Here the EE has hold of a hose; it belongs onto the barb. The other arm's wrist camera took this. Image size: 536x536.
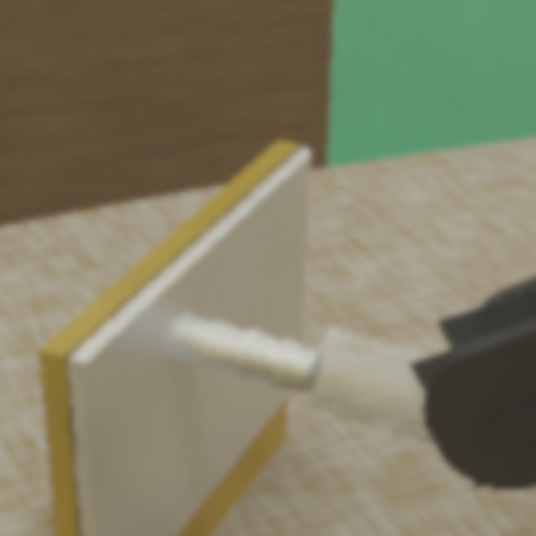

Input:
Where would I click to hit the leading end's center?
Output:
(323, 368)

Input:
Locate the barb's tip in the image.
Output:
(315, 372)

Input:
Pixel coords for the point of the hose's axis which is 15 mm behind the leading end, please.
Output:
(409, 392)

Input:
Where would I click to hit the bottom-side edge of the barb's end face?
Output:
(310, 392)

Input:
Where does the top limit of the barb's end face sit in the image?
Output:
(320, 352)

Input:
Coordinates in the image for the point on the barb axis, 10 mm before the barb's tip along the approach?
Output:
(371, 388)

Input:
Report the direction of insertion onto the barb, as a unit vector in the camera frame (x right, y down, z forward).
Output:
[-0.87, -0.29, 0.40]

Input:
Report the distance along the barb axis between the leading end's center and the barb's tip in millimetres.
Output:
2.2 mm

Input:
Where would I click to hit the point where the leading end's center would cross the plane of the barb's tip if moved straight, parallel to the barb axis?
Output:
(311, 365)

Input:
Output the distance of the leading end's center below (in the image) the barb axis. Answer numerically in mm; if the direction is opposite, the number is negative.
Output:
-1.0

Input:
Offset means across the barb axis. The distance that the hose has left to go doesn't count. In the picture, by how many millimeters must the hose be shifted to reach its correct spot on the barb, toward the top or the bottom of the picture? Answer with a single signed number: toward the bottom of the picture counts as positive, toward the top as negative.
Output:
+1.0 mm

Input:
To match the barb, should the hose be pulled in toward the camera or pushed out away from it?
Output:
Pushed out

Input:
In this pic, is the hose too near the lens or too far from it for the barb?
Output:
Too near

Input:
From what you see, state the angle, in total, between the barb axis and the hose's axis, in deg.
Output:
0.1°
